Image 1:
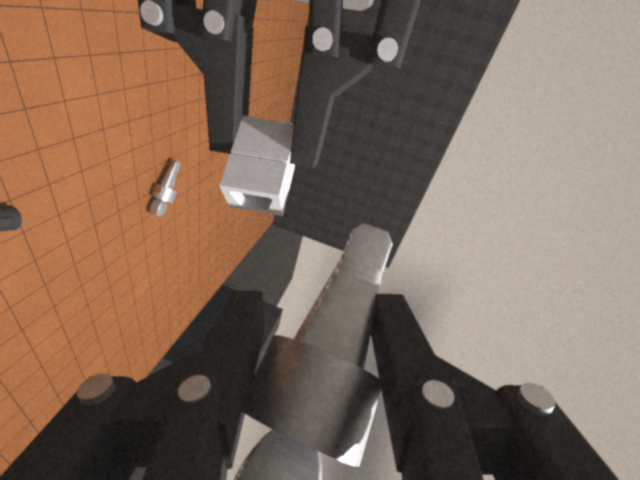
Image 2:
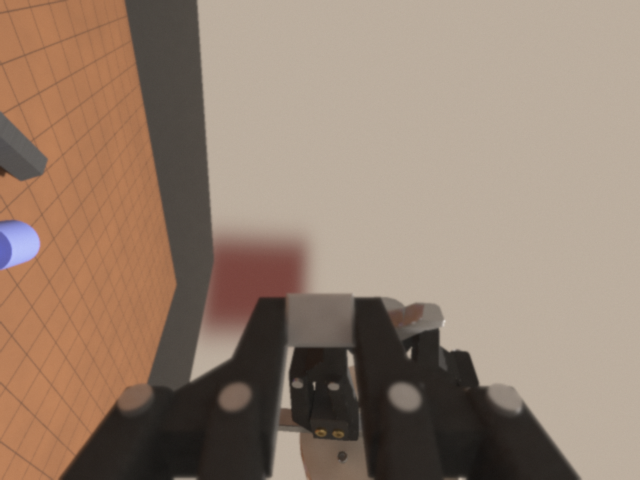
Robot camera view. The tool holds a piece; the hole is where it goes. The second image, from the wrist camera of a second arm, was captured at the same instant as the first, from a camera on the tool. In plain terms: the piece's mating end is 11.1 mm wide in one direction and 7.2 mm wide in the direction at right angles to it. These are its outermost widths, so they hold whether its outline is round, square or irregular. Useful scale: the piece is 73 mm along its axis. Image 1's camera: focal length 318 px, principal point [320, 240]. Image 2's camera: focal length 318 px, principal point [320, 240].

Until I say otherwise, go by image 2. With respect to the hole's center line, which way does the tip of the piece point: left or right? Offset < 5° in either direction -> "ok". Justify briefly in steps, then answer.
Tip at [432, 312]
20 mm back along its center line: [402, 321]
If it were straight, that would be at [413, 317]
The difference has a component of 12.4 px left
At about 2.8 px/mm, that's 12.4 / 2.8 = 4.4 mm
Its back end leans asin(4.4 / 20) = 13° that way, so its tip points right
Answer: right

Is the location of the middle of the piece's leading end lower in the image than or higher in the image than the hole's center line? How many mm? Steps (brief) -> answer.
Tip at [432, 312], hole at [319, 324]
Gap along the axis ≈ 1.1 mm
Pushed straight in, it lands at [434, 312]
Its miss has a component of 12.3 px up in the image
Scale that way ≈ 3.5 px/mm
Offset = 12.3 / 3.5 = 3.5 mm
Answer: higher, 3.5 mm

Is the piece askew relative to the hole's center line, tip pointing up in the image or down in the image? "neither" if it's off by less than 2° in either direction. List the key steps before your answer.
Tip at [432, 312]
20 mm back along its center line: [402, 321]
If it were straight, that would be at [413, 317]
The difference has a component of 4.3 px down in the image
At about 2.89 px/mm, that's 4.3 / 2.89 = 1.5 mm
Its back end leans asin(1.5 / 20) = 4° that way, so its tip points up in the image
Answer: up
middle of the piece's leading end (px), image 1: [373, 231]
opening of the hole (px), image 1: [252, 201]
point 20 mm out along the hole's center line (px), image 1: [232, 272]
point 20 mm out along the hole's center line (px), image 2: [319, 327]
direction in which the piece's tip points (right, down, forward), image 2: [0.22, -0.37, -0.90]
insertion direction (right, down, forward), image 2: [0.00, -0.30, -0.95]
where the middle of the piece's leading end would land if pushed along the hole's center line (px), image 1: [374, 228]
